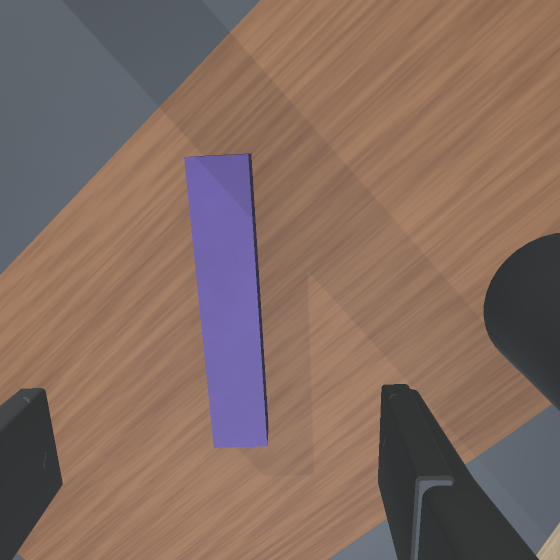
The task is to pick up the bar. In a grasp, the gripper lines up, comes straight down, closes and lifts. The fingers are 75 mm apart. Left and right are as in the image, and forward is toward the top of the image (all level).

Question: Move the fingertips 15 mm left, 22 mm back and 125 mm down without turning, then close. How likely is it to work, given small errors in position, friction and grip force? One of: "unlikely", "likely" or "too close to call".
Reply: too close to call

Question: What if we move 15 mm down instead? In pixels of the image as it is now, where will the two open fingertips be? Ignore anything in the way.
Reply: (82, 403) and (369, 400)
